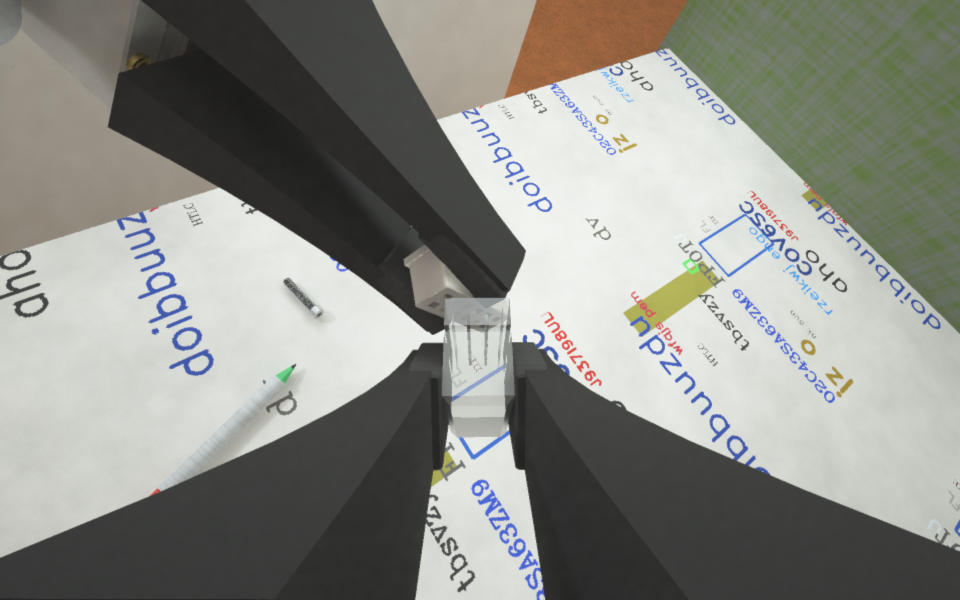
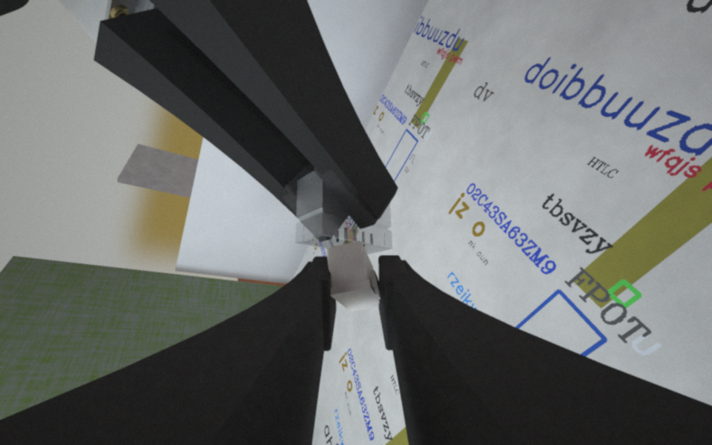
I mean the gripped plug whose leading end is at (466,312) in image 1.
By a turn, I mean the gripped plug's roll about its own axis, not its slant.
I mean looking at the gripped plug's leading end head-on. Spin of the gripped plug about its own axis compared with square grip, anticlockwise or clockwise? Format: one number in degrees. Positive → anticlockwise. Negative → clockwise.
-10

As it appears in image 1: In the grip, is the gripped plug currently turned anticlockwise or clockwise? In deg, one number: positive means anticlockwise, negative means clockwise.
-10

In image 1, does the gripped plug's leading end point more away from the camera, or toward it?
toward
